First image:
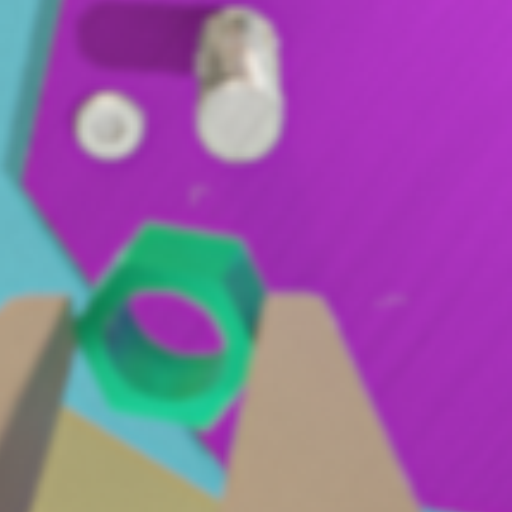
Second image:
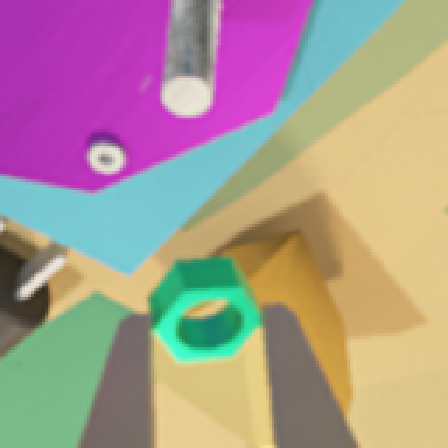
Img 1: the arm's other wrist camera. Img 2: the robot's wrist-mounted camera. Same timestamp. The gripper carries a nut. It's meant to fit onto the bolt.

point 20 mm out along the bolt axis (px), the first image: (242, 231)
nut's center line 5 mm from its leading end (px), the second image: (209, 325)
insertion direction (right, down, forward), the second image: [0.06, -0.78, 0.62]
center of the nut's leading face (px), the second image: (199, 291)
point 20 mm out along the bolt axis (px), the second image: (175, 220)
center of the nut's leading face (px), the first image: (189, 301)
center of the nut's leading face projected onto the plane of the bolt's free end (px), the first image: (194, 124)
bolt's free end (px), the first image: (239, 123)
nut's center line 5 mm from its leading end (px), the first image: (165, 345)
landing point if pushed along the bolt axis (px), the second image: (214, 96)
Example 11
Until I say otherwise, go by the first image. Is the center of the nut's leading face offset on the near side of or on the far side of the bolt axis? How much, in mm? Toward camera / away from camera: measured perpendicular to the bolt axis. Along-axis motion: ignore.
0.1 mm to the far side
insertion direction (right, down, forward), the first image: [-0.10, -0.27, 0.96]
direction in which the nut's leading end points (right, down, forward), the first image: [0.15, -0.34, 0.93]
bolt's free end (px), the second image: (186, 96)
